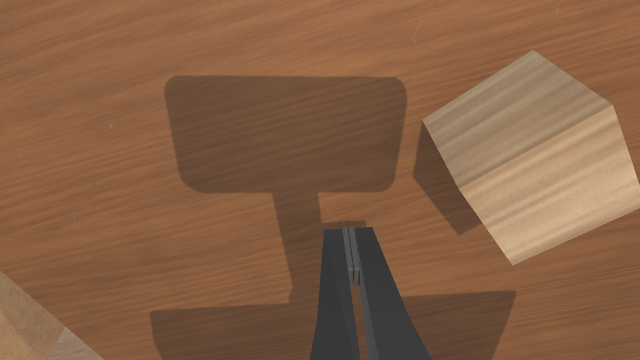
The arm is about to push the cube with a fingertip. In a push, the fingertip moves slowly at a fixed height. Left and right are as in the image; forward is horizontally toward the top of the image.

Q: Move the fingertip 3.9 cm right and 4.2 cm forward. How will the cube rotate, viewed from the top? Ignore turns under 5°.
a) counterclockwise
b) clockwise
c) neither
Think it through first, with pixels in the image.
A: The push goes from (347, 235) to (484, 129).
In the image, it goes mostly right.
The center of mass is at (522, 158). Projected to the push's height, it's at (511, 144).
The push's line passes above the center of mass.
Pushing right, above the center of mass, turns it clockwise.
Answer: b

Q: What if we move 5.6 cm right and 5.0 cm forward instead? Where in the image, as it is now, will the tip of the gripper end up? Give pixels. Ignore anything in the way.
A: (553, 101)

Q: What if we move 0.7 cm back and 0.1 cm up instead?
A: (347, 249)

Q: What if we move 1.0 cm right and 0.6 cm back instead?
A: (374, 246)

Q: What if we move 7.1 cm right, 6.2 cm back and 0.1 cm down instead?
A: (496, 326)

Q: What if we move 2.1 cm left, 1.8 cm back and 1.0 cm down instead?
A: (291, 249)
